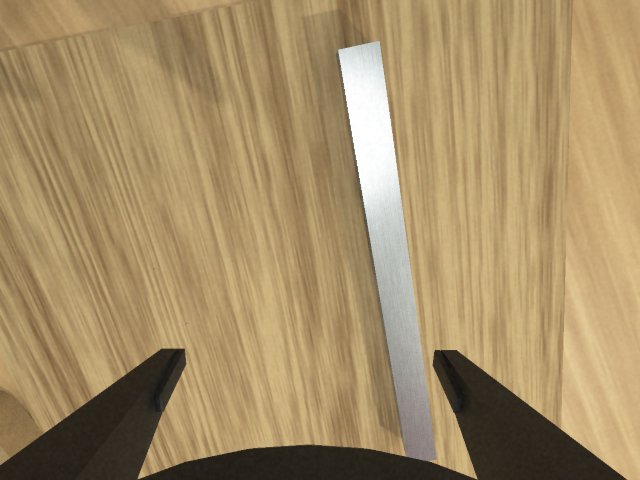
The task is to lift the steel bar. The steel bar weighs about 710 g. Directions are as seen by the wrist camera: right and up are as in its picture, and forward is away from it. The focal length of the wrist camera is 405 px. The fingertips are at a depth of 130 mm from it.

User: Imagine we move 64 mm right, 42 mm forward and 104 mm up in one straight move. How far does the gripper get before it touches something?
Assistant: All the way

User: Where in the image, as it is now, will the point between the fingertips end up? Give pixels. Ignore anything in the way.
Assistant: [463, 83]

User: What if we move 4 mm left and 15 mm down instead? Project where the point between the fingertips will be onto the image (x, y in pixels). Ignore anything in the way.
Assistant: [296, 403]

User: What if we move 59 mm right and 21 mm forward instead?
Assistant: [470, 340]
